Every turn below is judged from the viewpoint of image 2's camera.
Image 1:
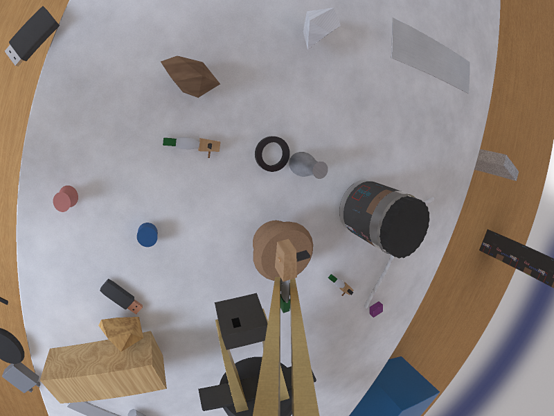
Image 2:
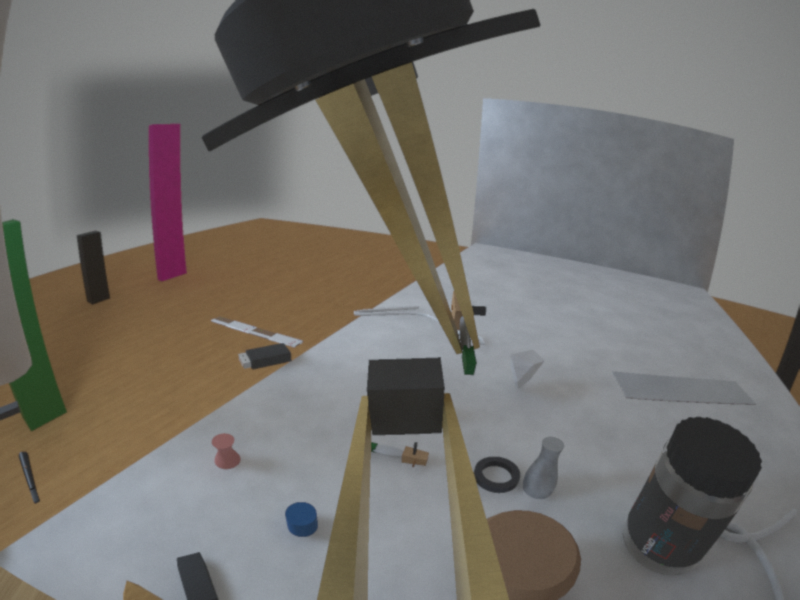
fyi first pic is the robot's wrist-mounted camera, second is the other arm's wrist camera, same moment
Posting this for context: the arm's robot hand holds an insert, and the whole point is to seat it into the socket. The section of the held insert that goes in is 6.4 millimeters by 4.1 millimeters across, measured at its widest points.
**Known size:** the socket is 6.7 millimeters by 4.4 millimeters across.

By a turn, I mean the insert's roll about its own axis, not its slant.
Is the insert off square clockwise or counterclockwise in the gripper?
clockwise
